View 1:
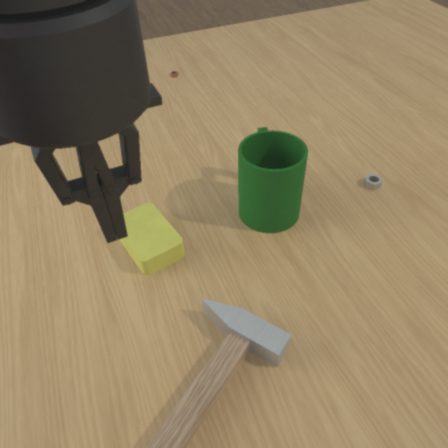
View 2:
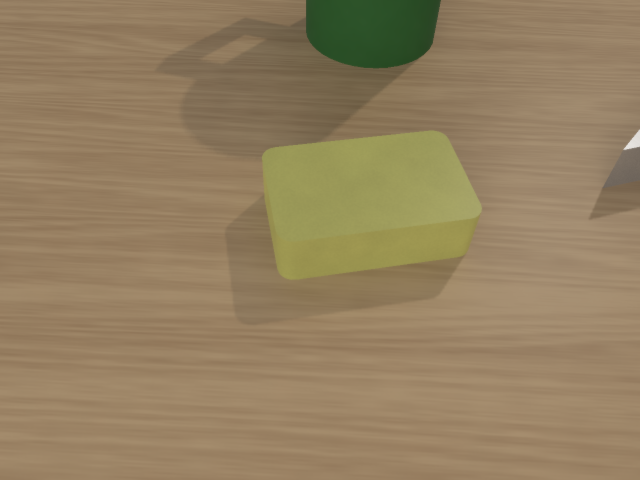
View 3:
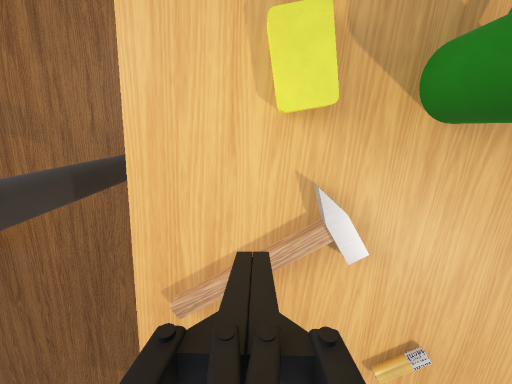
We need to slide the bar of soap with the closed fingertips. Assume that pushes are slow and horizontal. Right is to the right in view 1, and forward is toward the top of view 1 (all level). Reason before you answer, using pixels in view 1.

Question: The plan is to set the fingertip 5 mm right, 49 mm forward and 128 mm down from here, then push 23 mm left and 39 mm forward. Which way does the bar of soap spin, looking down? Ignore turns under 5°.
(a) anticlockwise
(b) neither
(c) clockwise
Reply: Center of mass: [148, 237]
Path: [158, 286] to [140, 256]
Looking along the push, its line passes 19 mm left of the center of mass.
Pushing on the left turns it clockwise.
Answer: c
